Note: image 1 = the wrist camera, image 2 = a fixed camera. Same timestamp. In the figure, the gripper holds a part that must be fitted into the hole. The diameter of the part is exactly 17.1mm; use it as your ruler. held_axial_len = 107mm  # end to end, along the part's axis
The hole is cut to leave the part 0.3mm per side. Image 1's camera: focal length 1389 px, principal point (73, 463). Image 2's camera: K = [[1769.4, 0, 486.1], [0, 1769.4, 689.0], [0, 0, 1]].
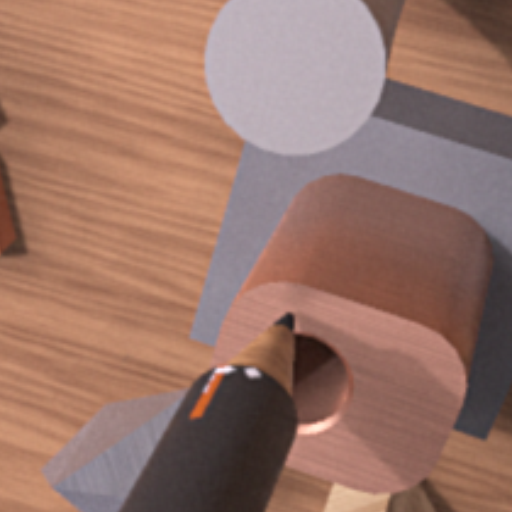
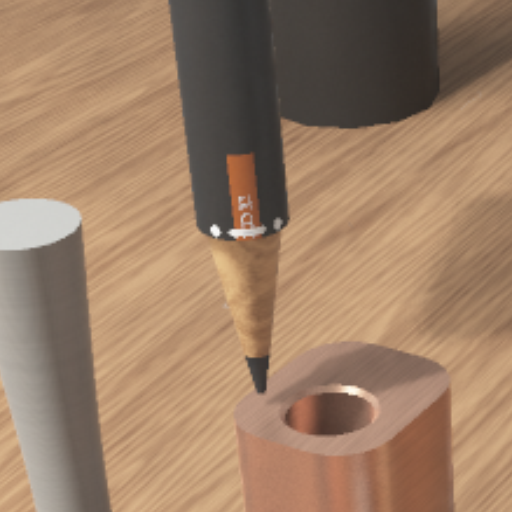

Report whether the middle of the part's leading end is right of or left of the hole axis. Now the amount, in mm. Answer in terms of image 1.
Left, 5.7 mm
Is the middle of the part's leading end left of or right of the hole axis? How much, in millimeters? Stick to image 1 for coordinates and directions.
Left, 5.7 mm
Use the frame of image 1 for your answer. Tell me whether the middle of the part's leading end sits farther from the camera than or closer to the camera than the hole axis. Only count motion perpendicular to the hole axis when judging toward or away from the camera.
Closer
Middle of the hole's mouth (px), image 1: (296, 383)
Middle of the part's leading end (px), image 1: (289, 316)
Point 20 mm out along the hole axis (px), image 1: (271, 438)
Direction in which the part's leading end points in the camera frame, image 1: [0.33, -0.49, 0.81]
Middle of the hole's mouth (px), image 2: (329, 409)
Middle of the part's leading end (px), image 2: (261, 392)
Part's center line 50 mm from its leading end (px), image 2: (235, 146)
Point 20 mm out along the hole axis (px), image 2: (322, 317)
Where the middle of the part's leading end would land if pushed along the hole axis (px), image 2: (262, 404)
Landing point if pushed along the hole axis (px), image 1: (292, 310)
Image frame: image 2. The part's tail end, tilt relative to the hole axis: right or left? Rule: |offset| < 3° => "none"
none
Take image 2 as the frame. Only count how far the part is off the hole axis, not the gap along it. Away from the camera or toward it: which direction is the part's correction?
Toward the camera.
